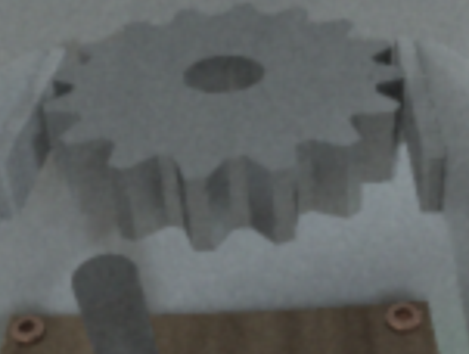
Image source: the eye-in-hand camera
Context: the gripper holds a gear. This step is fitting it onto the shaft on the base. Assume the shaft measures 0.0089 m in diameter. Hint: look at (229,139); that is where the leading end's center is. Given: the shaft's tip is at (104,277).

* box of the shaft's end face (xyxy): [71, 253, 138, 302]
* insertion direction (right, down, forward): [0.03, 0.85, 0.53]
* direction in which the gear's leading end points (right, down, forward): [0.02, 0.88, 0.47]
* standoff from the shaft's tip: 18.6 mm
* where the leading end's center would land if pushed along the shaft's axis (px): (241,254)
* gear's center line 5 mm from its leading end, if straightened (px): (225,102)
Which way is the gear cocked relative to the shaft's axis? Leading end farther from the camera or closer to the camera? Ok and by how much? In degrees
closer, 4 degrees
